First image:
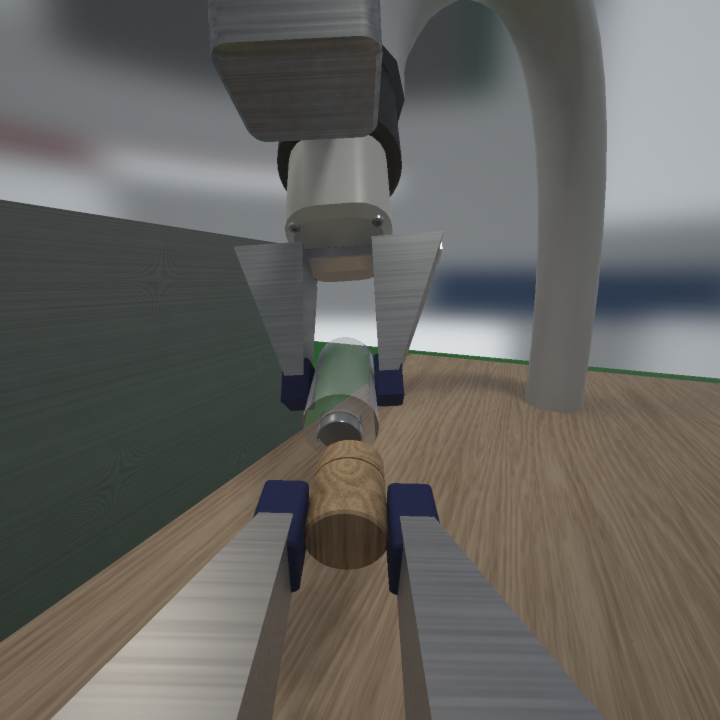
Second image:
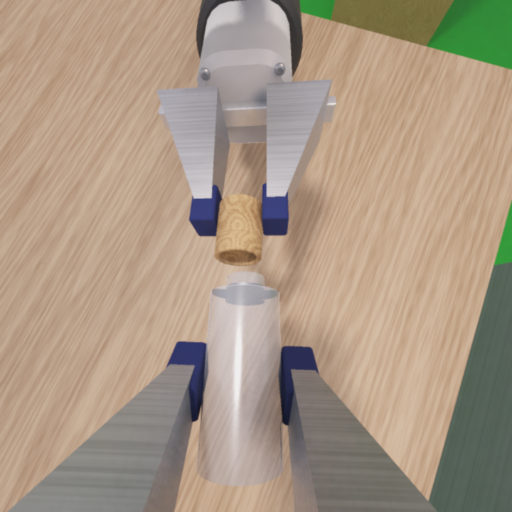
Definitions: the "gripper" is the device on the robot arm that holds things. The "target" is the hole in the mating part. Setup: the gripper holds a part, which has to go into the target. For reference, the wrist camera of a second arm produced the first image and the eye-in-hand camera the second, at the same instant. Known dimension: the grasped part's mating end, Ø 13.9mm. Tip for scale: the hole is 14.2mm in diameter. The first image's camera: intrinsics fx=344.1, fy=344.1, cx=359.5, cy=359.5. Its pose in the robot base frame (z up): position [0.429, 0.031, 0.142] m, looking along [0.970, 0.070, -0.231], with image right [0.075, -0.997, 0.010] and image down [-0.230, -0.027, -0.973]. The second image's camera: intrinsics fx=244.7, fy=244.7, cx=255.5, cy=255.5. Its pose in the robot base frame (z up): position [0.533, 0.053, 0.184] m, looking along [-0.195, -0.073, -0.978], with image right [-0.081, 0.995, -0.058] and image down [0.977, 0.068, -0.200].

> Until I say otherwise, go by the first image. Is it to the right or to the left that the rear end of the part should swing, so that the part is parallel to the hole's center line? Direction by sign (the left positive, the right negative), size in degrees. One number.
-1
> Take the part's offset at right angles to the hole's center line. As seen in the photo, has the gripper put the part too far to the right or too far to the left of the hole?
It has put it too far to the left.
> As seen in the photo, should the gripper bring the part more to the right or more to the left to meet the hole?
It should bring it more to the right.
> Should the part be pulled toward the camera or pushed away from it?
pushed
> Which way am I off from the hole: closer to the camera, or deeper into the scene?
Closer to the camera.
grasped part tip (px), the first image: (339, 439)
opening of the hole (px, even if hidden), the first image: (350, 466)
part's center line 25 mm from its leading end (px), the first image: (342, 397)
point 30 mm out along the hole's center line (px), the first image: (354, 408)
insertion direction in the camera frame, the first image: [-0.02, 0.41, -0.91]
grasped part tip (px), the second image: (245, 277)
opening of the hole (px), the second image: (238, 258)
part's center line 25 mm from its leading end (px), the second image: (243, 349)
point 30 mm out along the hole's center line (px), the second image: (232, 338)
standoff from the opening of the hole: 8.4 mm
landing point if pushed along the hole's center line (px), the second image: (246, 255)
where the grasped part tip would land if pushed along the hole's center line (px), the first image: (337, 458)
